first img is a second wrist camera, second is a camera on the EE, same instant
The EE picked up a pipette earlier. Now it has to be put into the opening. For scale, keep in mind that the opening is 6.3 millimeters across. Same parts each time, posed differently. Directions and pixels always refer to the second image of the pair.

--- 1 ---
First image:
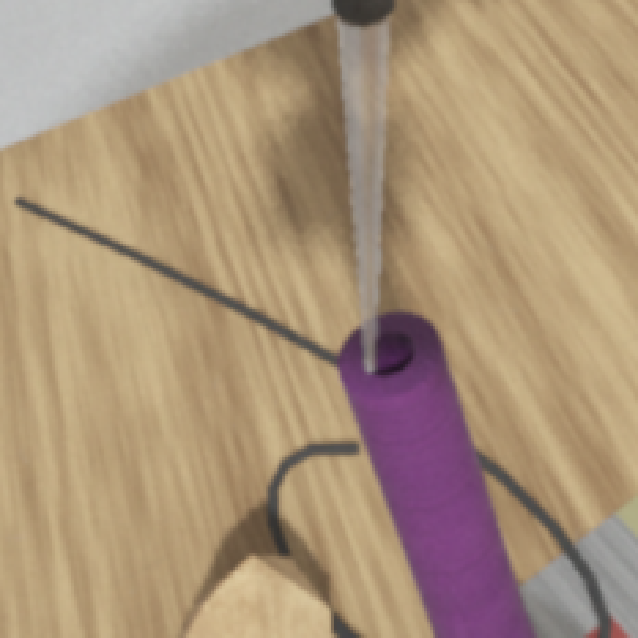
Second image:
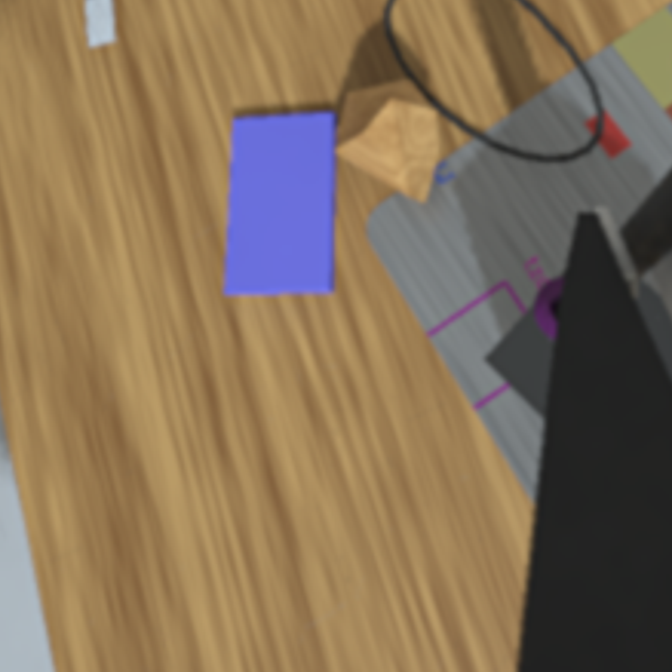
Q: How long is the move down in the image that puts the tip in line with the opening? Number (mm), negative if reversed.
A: -4
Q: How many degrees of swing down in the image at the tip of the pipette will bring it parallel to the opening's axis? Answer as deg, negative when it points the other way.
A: -3
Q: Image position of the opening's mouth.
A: (565, 308)

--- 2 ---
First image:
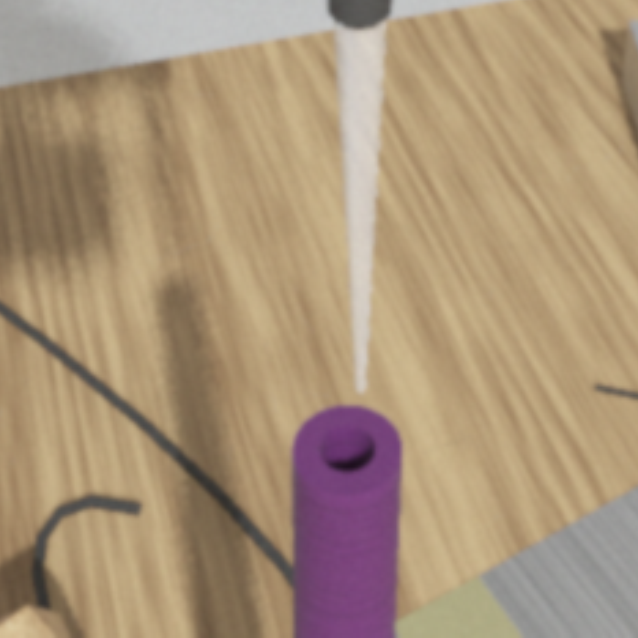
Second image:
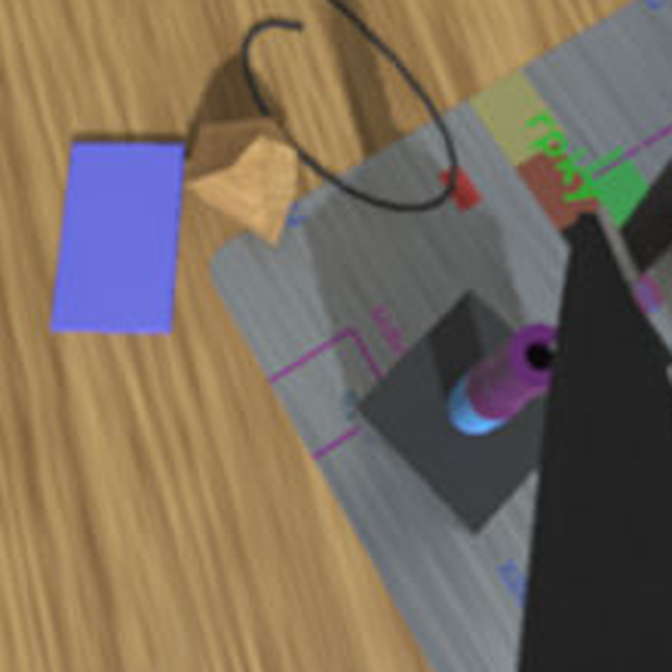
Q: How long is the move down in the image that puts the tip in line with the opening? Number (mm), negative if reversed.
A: 1
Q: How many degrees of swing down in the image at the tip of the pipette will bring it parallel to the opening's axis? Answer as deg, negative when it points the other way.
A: -3
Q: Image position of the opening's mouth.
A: (540, 355)

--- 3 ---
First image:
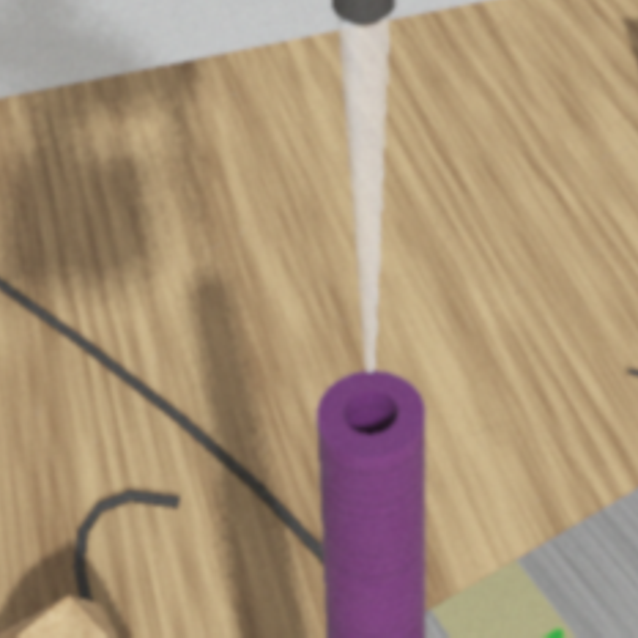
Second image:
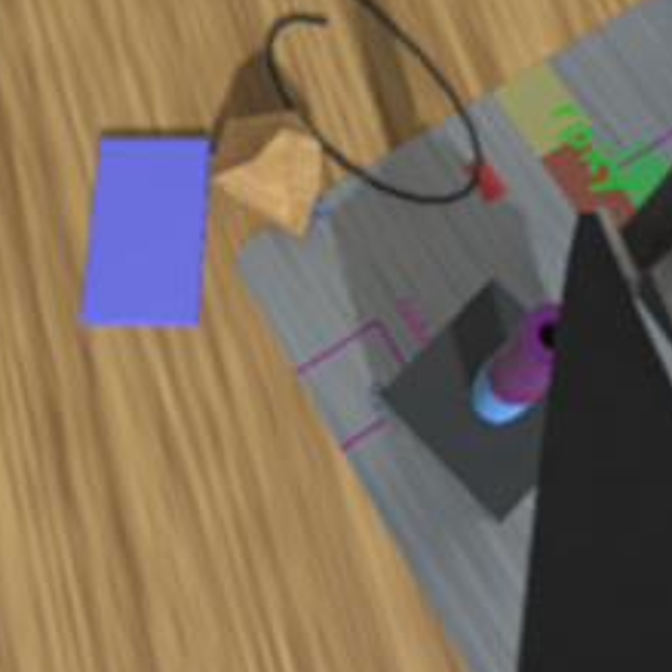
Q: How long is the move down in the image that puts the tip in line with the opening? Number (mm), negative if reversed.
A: 0
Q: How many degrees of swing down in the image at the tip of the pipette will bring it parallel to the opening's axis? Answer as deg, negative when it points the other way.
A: 0
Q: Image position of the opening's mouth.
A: (553, 334)
